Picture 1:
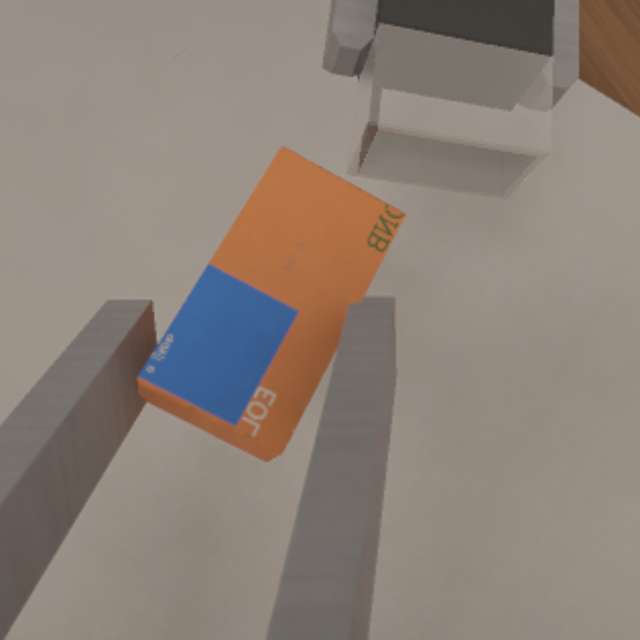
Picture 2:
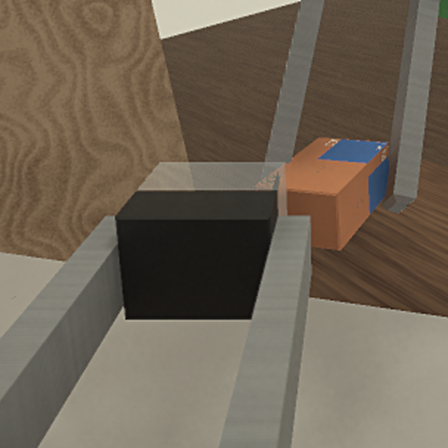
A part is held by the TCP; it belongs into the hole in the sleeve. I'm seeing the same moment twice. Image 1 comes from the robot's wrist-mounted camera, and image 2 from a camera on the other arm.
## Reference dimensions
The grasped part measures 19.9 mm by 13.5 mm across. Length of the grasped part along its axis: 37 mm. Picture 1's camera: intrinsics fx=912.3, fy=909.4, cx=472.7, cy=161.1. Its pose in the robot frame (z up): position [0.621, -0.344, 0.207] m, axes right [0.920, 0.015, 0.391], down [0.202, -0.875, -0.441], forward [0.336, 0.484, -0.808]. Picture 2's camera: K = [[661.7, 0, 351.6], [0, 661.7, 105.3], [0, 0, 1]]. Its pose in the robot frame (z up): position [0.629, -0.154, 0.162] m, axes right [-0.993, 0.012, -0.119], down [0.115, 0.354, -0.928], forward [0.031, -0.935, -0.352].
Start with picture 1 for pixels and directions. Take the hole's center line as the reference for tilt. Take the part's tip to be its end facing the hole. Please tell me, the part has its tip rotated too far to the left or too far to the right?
Too far to the right.
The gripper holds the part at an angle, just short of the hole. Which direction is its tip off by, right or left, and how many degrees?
Right, 20.3 degrees
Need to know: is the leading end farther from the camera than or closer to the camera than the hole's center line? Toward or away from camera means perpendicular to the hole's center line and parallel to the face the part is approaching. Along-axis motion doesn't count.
Farther
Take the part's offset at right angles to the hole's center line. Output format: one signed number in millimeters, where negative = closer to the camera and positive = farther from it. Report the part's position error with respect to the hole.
2.9
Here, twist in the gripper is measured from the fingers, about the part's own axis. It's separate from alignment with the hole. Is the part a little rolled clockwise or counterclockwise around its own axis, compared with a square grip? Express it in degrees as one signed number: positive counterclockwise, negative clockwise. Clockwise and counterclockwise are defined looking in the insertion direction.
-19.1
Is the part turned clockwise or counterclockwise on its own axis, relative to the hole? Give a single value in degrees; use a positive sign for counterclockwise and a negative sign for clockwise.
-2.7
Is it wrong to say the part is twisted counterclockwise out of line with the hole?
Yes
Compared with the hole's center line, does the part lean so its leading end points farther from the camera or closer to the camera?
Farther
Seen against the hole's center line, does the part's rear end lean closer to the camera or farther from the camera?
Closer
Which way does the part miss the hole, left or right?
left
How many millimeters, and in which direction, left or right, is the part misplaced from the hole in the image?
15.4 mm, left
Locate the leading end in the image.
(336, 194)
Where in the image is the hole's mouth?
(444, 165)
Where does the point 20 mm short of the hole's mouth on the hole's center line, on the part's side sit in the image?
(434, 296)
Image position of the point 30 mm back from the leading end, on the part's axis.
(232, 378)
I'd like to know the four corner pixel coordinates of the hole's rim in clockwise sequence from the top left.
(377, 129), (536, 156), (501, 196), (357, 173)
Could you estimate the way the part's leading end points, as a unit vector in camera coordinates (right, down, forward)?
[0.39, -0.79, 0.47]
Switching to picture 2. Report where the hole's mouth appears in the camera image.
(225, 205)
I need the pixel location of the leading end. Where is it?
(296, 218)
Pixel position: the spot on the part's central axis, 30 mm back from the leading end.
(345, 171)
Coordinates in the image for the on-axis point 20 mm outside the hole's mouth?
(240, 172)
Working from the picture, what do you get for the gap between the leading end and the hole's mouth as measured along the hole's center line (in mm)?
5.1 mm
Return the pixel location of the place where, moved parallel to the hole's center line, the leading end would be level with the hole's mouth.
(295, 228)
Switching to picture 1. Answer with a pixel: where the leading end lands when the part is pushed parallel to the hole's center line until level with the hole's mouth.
(340, 162)
